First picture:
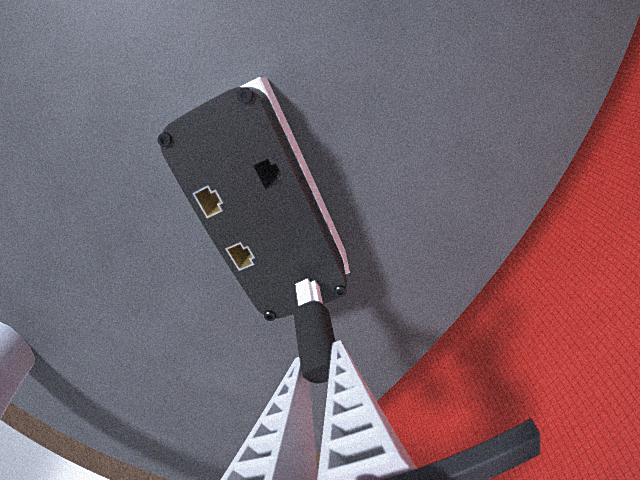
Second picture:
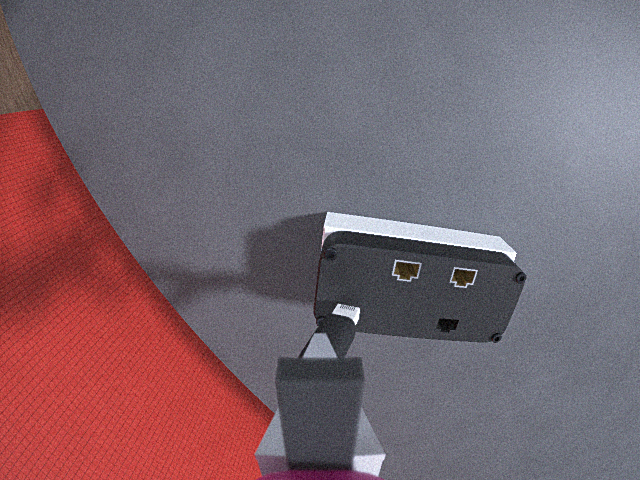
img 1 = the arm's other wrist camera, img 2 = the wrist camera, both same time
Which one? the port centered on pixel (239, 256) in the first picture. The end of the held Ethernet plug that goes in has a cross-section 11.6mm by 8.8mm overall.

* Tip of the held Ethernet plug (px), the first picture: (307, 287)
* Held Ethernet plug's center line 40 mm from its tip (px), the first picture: (319, 358)
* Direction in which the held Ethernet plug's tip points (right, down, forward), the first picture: [-0.15, -0.66, 0.74]
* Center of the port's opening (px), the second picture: (406, 269)
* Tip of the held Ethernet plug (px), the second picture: (348, 310)
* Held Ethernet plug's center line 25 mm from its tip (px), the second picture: (332, 338)
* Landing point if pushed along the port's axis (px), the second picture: (348, 304)
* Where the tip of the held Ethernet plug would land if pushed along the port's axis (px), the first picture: (307, 280)
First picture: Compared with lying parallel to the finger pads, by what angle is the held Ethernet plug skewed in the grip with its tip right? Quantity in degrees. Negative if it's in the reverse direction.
1
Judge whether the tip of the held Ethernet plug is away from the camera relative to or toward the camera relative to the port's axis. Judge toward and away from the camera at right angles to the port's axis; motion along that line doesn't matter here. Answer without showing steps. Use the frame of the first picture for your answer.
Away
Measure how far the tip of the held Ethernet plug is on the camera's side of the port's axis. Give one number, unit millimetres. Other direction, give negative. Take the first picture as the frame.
-7.5
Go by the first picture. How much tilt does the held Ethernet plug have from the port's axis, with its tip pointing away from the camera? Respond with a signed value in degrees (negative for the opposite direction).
-13
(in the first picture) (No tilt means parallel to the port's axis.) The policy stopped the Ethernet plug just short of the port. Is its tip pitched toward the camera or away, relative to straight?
Its tip is pitched toward the camera.
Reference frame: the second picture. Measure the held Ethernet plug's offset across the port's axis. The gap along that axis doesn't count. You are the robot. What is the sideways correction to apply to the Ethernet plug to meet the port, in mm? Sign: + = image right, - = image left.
+32.3 mm
